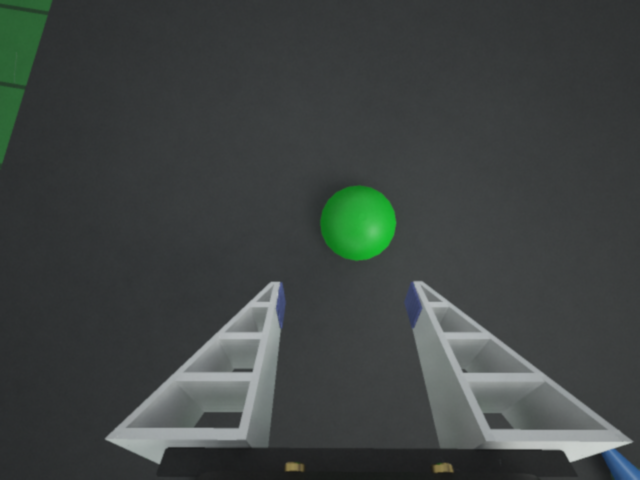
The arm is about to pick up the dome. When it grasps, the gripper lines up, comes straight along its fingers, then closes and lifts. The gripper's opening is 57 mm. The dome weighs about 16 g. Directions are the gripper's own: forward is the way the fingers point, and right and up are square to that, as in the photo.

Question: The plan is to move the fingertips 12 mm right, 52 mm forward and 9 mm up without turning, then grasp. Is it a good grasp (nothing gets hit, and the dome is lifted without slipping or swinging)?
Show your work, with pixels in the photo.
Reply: Open fingertips: (312, 213) and (408, 212)
Their height above the table: 9 mm
Way in: clear.
The fingers overlap it by 20 mm from their tips.
Width at the pads: 44 mm
Once gripped, the pads press on it about 15° from head-on.
Weight: about 16 g
Center of mass: (359, 221)
The pads can hold that.
Answer: Yes

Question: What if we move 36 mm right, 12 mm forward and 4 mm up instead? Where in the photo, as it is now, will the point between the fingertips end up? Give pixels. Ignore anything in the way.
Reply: (418, 267)

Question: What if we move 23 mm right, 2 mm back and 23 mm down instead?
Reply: (389, 323)

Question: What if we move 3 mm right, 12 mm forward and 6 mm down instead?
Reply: (350, 280)

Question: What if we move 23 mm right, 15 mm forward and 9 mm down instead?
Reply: (385, 280)
